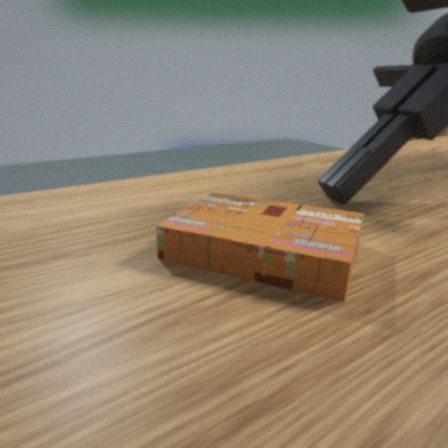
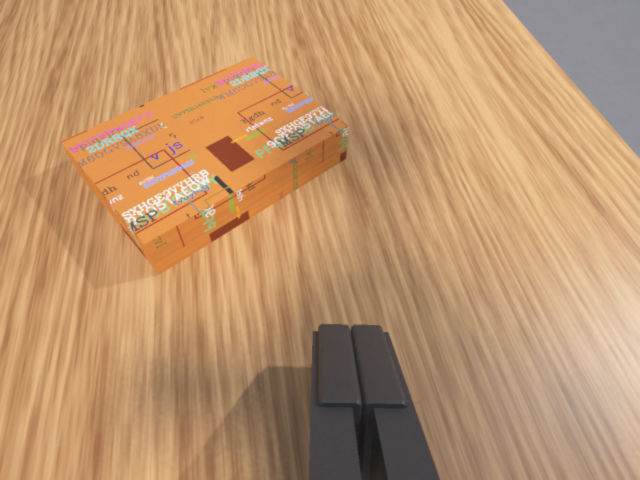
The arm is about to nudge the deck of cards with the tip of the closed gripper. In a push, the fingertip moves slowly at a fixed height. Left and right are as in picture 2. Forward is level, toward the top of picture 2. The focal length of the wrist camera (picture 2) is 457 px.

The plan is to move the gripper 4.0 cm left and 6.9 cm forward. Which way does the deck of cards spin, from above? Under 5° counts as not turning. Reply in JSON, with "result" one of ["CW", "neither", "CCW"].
{"result": "neither"}

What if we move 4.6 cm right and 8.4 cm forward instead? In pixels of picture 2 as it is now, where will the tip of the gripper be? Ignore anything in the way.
(459, 152)

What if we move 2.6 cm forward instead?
(345, 276)

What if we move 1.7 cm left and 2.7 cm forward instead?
(291, 272)
